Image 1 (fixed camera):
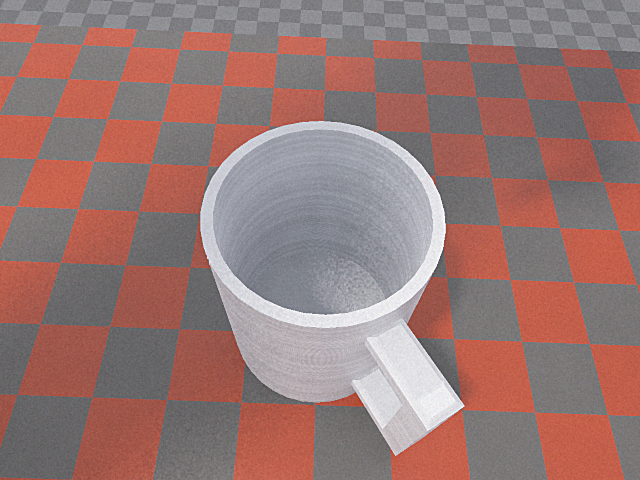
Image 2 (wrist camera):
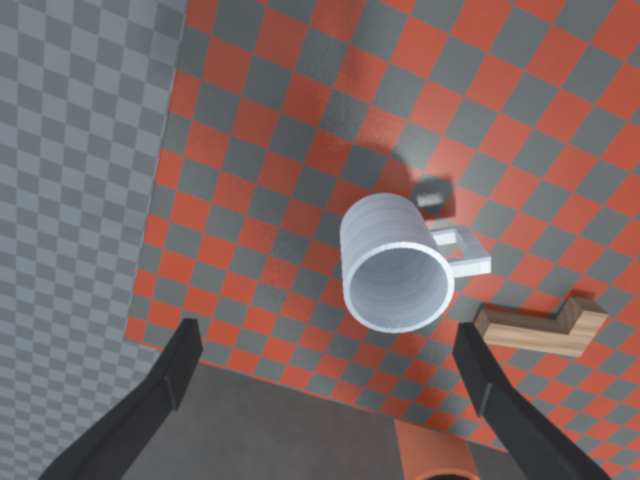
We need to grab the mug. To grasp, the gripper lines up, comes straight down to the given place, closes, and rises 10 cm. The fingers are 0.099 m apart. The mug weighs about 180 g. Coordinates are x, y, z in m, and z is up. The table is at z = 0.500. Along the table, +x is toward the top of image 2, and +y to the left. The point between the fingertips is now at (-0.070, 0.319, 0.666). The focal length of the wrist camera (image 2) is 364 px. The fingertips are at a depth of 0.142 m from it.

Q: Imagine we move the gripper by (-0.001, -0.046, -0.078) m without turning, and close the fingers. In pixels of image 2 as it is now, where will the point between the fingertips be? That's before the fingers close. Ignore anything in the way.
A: (406, 245)

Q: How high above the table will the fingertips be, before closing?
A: 0.088 m

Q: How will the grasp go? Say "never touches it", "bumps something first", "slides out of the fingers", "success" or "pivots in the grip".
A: never touches it
